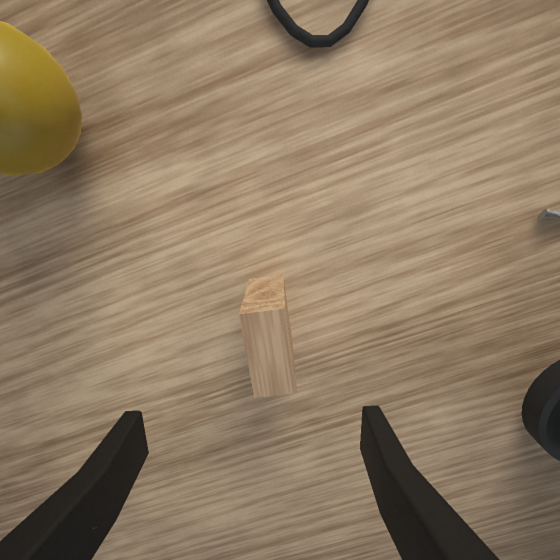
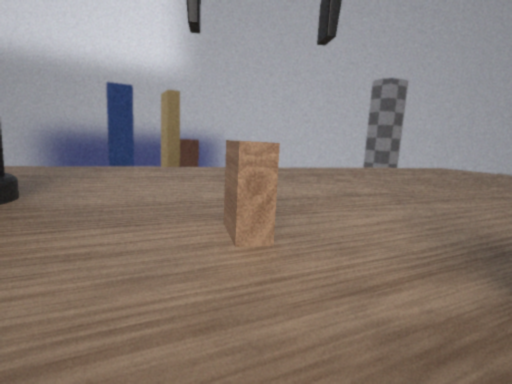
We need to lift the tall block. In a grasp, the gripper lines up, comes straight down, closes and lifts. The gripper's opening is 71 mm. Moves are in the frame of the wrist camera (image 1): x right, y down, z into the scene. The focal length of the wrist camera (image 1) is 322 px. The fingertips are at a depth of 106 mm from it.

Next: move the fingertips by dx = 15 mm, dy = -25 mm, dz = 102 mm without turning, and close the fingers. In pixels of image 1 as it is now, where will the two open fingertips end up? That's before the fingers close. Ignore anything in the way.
[234, 319] and [344, 317]

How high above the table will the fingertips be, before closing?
17 mm

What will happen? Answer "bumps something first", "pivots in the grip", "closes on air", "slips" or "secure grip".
secure grip

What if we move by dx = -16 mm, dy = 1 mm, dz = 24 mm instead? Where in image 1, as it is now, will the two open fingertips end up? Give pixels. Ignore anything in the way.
[129, 406] and [305, 403]

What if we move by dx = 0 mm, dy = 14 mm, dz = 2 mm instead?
[148, 471] and [359, 466]
